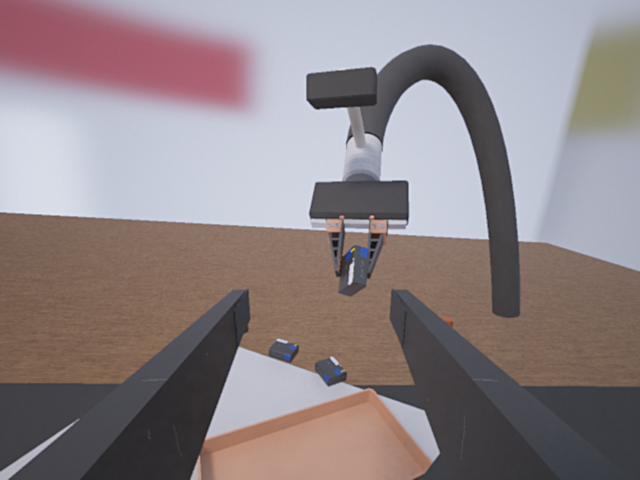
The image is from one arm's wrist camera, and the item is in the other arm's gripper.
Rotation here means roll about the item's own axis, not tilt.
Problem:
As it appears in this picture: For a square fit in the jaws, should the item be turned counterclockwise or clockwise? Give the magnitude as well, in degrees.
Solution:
Counterclockwise, 30°

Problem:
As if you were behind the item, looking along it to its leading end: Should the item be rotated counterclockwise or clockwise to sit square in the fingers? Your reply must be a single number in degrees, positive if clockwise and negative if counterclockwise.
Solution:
30

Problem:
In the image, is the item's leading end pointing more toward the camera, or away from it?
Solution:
Toward

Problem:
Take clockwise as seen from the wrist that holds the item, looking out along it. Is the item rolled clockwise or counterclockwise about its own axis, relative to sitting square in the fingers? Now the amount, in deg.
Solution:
Counterclockwise, 30°
